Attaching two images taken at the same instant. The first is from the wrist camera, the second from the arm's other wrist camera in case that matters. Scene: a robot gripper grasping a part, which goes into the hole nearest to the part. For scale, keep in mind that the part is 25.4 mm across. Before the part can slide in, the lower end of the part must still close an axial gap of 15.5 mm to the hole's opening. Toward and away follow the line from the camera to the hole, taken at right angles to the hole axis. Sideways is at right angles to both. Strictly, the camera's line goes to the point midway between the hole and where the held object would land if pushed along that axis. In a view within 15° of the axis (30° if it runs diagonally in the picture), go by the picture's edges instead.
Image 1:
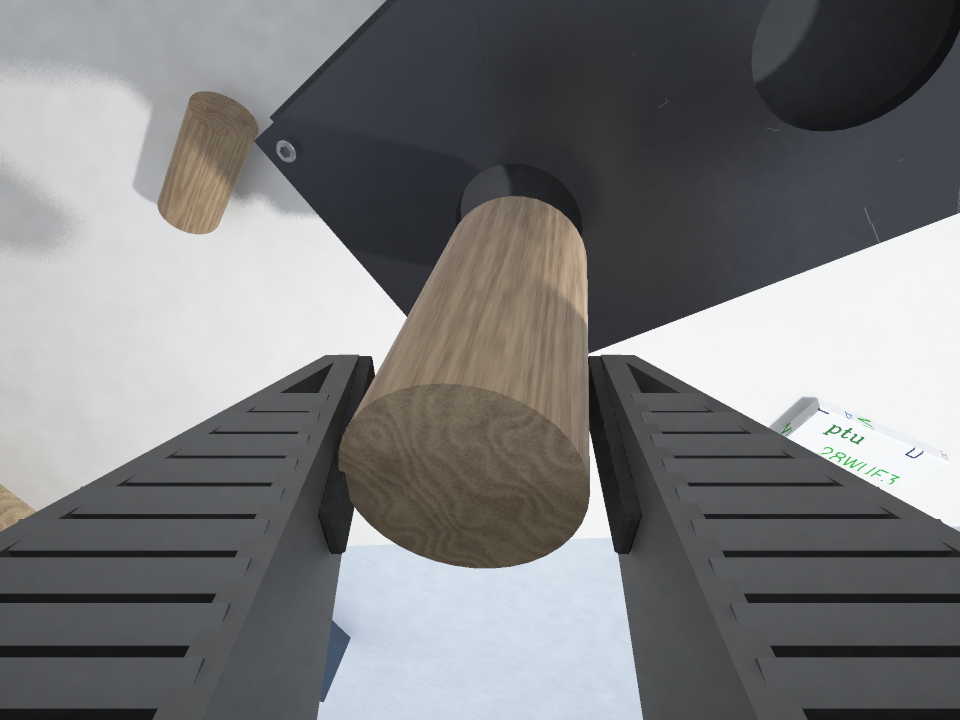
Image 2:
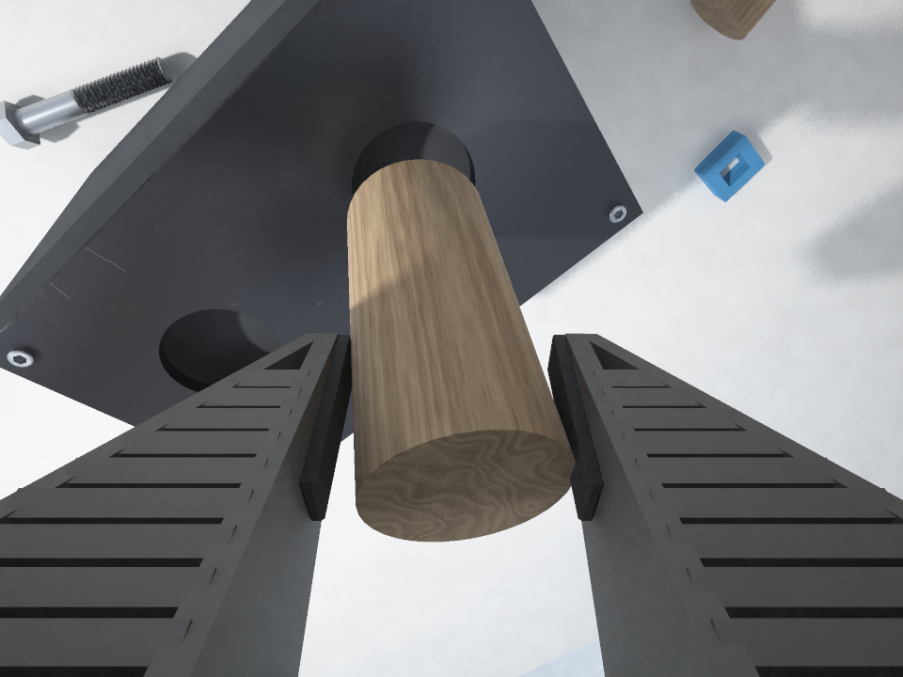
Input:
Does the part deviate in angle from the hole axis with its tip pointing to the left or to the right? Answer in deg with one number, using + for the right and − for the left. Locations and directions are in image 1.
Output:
-3
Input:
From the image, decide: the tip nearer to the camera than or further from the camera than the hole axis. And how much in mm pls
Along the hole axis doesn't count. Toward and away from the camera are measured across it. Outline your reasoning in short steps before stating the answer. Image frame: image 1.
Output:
Image 1: tip at (515, 265), hole at (517, 227)
Image 2: tip at (416, 223), hole at (415, 187)
Let g be the gap along the axis, d the offset away from image 1's camera, and s the offset to the right in image 1
s ≈ 2.6 mm
In image 1 it looks 6.3 mm out along the axis: 0.48 g + 0.87 d - 0.02 s = 6.3
In image 2 it looks 5.9 mm out along the axis: 0.42 g - 0.69 d - 0.59 s = 5.9
Solving: g = 15.6 mm, d = -1.3 mm
So: nearer, 1.3 mm
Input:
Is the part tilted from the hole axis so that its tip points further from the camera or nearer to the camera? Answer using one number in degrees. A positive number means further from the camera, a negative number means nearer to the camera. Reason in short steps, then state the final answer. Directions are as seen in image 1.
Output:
Tip at (515, 265)
50 mm back along its center line: (468, 453)
If it were straight, that would be at (428, 485)
The difference has a component of 40.0 px nearer to the camera
At about 5.34 px/mm, that's 40.0 / 5.34 = 7.5 mm
Its tail end leans asin(7.5 / 50) = 9° that way, so its tip points further from the camera
So: +9
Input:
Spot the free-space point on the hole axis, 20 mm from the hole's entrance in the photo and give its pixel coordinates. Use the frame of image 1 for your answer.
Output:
(494, 279)
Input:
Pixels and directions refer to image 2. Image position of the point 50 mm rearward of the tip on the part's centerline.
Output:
(461, 456)
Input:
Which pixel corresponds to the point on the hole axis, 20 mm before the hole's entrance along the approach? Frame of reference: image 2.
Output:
(436, 230)
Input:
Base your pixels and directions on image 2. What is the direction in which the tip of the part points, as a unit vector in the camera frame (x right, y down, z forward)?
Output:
[-0.15, -0.71, 0.68]
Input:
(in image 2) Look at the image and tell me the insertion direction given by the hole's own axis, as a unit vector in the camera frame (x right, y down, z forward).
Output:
[-0.25, -0.61, 0.75]
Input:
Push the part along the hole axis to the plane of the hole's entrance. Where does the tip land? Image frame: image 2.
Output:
(401, 190)
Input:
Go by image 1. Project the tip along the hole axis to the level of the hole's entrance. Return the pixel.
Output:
(531, 226)
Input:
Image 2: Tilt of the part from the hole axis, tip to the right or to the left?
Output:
right
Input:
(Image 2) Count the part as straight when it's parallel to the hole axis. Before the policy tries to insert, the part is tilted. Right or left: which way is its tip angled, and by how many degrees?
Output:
Right, 8 degrees
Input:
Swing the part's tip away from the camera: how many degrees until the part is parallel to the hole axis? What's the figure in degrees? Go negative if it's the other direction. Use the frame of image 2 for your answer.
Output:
+5
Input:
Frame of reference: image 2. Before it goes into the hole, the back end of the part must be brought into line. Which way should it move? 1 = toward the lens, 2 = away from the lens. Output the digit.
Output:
1
